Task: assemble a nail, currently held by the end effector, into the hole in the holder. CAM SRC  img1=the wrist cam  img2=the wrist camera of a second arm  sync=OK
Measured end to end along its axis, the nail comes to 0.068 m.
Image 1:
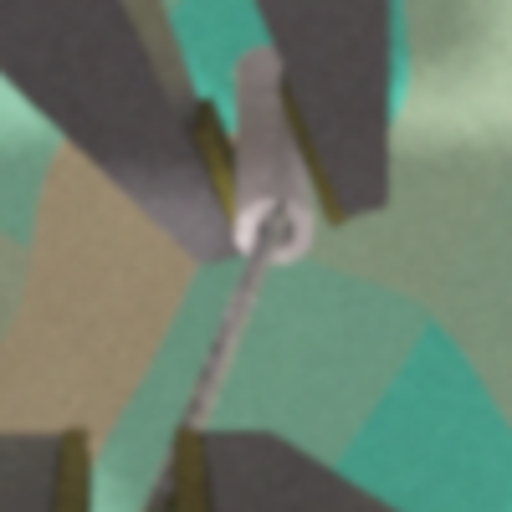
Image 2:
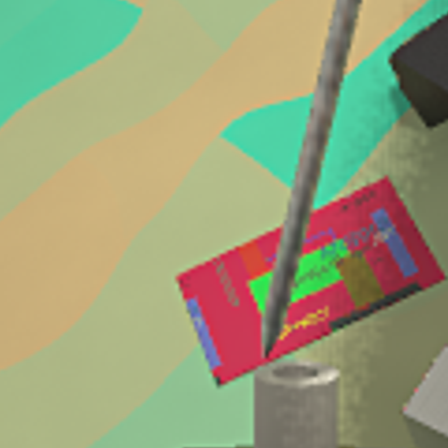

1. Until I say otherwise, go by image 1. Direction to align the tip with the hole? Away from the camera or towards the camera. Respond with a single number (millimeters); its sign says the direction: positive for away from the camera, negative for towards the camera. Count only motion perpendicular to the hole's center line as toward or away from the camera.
5.4
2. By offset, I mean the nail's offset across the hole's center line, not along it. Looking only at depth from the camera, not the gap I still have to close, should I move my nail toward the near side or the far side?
Toward the far side.
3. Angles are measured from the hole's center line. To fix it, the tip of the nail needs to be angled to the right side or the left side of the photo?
It needs to be angled to the left side.
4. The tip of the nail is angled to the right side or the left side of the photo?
It is angled to the right side.
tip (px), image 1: (284, 199)
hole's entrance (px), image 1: (274, 232)
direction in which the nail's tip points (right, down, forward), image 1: [0.27, -0.46, 0.85]
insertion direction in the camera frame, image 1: [0.04, -0.48, 0.88]
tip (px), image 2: (264, 358)
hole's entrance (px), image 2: (296, 372)
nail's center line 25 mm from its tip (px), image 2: (331, 74)
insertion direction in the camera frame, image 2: [-0.01, 0.98, 0.19]
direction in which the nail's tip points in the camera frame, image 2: [-0.22, 0.94, 0.27]
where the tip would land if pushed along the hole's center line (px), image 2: (264, 389)
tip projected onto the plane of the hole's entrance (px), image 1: (283, 185)
